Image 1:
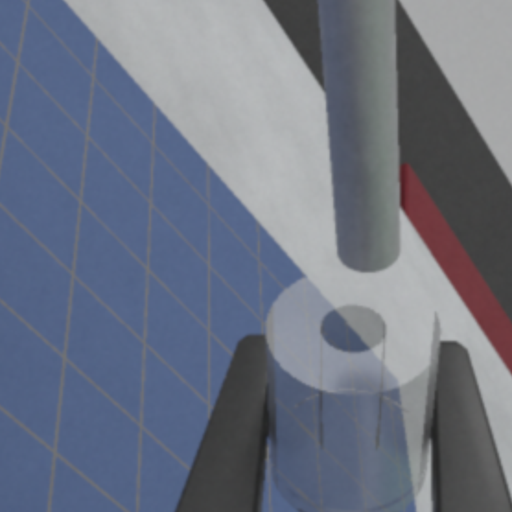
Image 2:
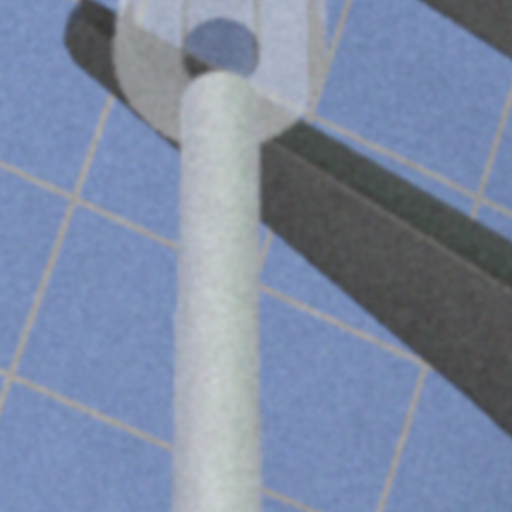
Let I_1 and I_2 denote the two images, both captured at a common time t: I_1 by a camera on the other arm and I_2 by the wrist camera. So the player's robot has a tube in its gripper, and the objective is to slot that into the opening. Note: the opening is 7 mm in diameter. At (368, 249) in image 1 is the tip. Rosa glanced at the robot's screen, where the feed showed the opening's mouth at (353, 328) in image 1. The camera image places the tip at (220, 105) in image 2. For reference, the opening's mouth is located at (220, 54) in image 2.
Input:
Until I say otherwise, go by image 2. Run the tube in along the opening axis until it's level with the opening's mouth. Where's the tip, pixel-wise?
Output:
(222, 39)
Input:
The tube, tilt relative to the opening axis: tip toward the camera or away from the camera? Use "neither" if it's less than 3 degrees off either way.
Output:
toward
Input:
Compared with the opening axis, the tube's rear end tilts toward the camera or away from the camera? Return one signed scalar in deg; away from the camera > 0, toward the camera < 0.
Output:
5
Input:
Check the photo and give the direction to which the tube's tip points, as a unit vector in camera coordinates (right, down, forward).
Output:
[0.03, -0.78, 0.63]
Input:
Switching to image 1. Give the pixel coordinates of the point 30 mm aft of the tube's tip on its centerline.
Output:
(356, 5)
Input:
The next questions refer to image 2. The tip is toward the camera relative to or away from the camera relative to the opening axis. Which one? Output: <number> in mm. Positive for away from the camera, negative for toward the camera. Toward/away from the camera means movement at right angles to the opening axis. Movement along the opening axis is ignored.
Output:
-1.4
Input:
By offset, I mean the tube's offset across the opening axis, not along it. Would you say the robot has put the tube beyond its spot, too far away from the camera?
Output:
No
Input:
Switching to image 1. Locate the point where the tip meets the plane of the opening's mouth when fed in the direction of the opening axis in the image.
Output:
(365, 324)
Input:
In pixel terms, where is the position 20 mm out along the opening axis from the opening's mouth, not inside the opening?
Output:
(358, 185)
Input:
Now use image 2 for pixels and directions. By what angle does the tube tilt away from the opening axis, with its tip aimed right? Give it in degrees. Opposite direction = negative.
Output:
-1
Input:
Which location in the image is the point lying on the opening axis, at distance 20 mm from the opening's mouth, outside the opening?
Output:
(216, 175)
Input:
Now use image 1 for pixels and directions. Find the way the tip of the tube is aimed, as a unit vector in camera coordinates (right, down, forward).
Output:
[0.06, 0.65, 0.76]
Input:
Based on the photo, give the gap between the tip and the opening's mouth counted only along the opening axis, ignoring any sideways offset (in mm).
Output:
11.1 mm
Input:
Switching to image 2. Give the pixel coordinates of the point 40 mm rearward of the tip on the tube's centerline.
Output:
(217, 421)
